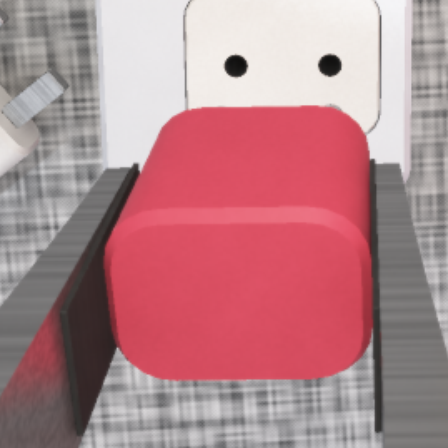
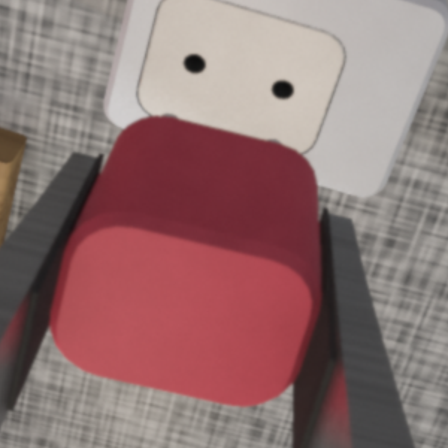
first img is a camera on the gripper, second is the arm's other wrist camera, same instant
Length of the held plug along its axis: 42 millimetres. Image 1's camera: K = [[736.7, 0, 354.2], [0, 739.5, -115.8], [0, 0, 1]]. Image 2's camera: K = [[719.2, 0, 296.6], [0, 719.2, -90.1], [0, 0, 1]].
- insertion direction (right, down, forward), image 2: [0.07, -0.33, 0.94]
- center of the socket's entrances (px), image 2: (238, 76)
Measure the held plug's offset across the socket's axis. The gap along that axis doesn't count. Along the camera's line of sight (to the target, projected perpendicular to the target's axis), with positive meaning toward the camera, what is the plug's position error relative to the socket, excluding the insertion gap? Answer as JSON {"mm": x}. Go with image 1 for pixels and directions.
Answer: {"mm": -0.8}
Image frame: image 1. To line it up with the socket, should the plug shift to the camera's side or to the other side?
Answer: the camera's side
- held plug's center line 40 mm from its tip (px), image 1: (240, 291)
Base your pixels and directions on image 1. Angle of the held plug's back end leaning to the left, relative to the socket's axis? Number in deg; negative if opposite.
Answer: 1
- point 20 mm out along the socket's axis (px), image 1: (275, 107)
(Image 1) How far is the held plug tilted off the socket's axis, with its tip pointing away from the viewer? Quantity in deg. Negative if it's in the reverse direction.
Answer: -7
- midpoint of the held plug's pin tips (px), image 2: (220, 135)
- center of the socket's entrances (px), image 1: (283, 65)
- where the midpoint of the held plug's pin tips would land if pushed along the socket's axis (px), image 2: (238, 72)
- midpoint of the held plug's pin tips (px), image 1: (276, 114)
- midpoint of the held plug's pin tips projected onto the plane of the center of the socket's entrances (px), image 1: (284, 70)
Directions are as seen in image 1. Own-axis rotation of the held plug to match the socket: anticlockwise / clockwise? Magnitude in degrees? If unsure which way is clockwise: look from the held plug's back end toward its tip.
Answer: clockwise, 1°
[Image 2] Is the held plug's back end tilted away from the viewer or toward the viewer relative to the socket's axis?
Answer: toward
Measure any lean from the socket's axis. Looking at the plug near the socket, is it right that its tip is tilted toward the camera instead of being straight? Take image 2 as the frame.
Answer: No
